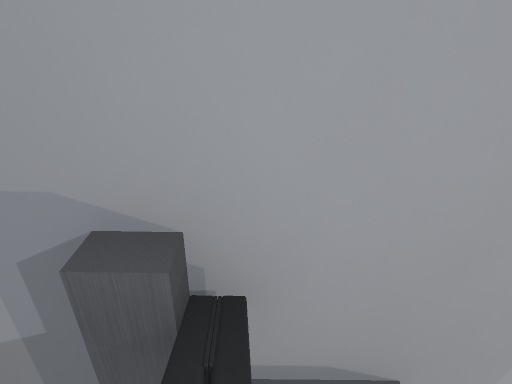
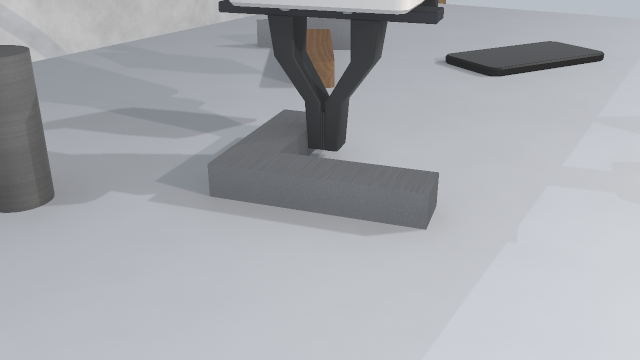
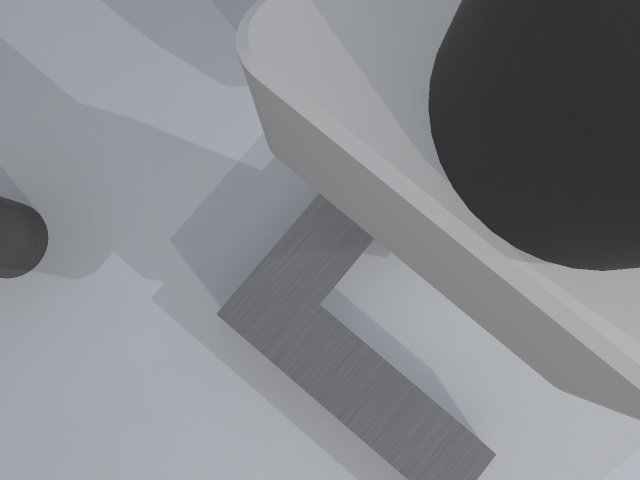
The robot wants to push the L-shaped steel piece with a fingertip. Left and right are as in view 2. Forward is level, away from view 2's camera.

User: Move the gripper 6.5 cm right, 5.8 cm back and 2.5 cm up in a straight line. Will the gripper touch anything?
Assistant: No.
